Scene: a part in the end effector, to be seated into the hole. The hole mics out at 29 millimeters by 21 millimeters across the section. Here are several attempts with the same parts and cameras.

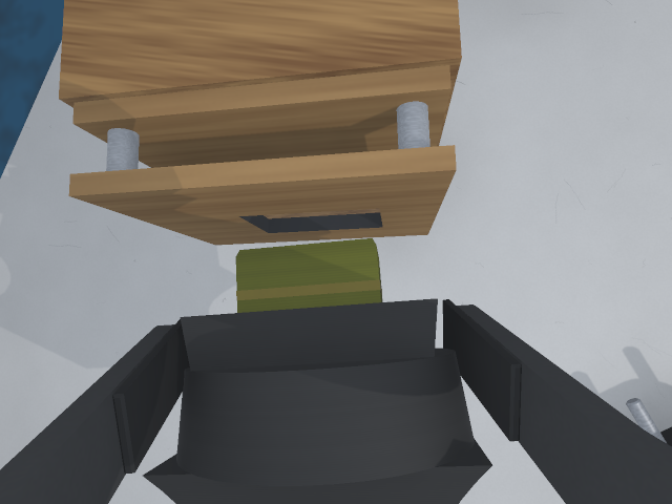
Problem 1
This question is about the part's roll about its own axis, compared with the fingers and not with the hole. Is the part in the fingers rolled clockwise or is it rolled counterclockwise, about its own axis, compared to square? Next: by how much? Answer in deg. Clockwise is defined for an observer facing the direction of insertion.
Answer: 9 deg counterclockwise

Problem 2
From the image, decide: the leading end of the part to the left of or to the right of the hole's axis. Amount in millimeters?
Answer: 1.0 mm left

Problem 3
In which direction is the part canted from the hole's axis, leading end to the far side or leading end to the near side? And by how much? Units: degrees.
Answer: 2 deg to the far side
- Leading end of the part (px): [313, 251]
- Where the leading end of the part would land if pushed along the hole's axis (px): [312, 218]

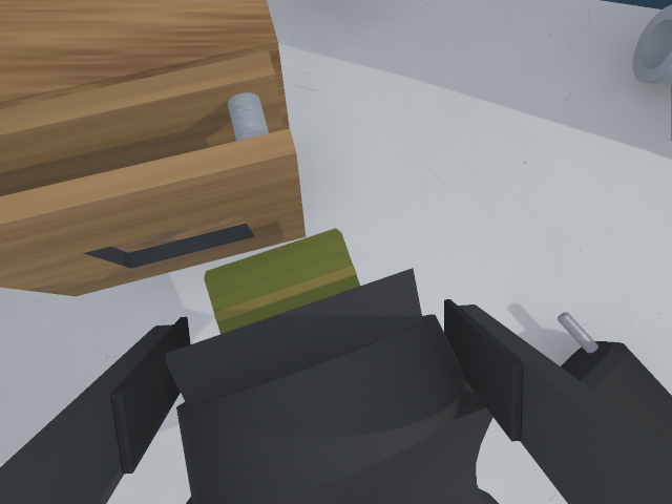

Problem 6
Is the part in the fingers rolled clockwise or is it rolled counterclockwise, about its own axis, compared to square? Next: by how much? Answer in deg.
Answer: 0 deg

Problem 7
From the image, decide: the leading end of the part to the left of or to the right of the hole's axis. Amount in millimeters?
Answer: 18.6 mm right
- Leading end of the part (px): [276, 256]
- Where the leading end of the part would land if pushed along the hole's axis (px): [268, 223]

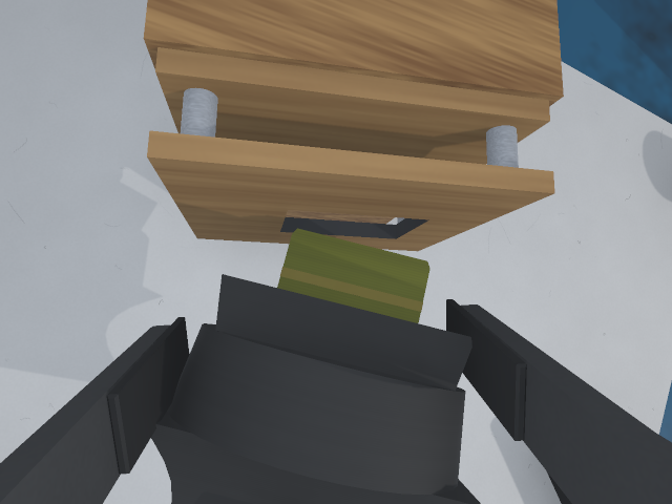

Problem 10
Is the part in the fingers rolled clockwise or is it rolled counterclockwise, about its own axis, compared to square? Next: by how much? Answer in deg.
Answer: 0 deg

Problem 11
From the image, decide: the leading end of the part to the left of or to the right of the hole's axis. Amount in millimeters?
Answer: 2.1 mm right

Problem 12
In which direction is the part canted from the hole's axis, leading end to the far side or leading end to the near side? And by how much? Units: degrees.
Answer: 1 deg to the far side
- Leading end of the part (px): [358, 252]
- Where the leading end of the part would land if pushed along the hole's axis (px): [358, 225]

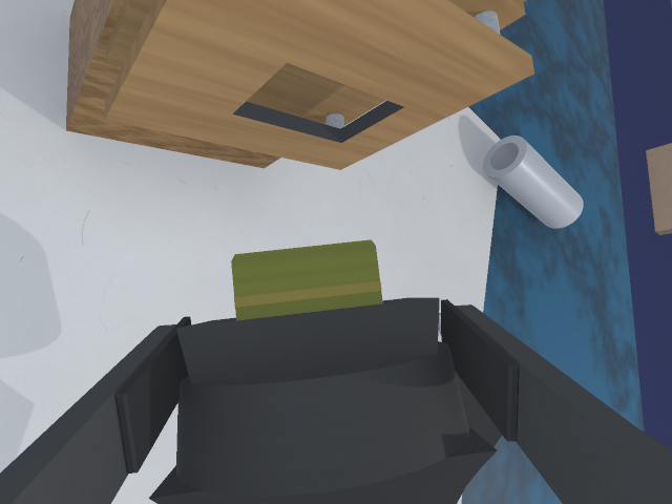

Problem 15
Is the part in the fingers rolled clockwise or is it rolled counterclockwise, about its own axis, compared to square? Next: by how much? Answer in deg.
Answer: 0 deg

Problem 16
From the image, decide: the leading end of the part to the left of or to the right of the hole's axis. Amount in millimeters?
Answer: 4.8 mm left

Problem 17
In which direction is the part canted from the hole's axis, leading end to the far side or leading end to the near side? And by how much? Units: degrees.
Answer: 3 deg to the near side
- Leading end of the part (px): [304, 251]
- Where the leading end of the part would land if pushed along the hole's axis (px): [297, 126]

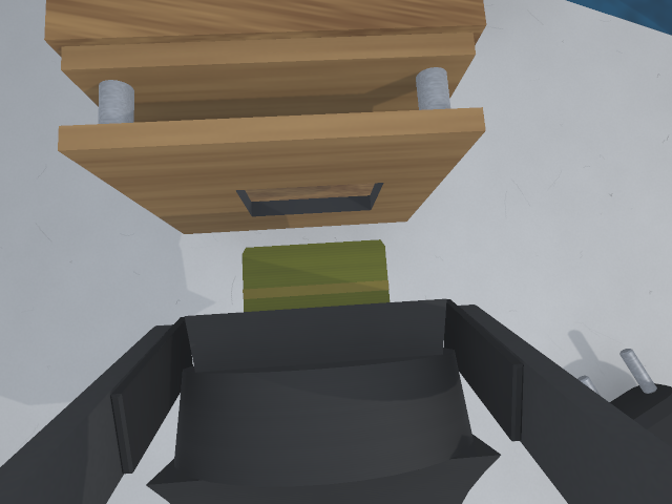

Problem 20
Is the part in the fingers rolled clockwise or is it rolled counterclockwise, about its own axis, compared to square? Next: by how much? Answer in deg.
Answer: 0 deg

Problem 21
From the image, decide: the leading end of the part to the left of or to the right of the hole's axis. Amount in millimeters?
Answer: 0.0 mm

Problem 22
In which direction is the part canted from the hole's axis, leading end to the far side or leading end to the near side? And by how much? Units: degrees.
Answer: 0 deg
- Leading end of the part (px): [314, 251]
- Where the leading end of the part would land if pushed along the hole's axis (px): [311, 201]
